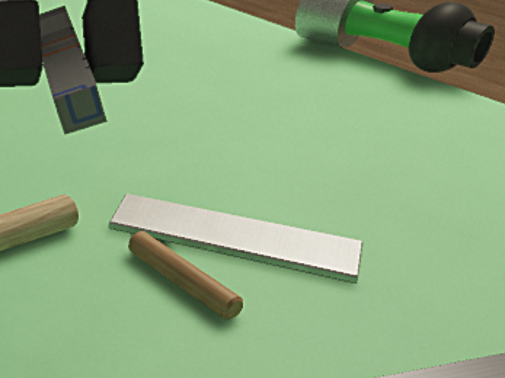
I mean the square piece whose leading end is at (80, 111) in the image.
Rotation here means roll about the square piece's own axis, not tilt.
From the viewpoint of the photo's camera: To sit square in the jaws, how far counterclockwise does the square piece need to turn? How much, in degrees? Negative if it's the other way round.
-18

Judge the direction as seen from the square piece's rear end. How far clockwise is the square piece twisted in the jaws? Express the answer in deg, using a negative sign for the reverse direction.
+18

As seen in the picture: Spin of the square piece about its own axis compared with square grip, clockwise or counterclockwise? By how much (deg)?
Counterclockwise, 18°

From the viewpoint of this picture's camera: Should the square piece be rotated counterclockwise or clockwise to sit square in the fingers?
Clockwise
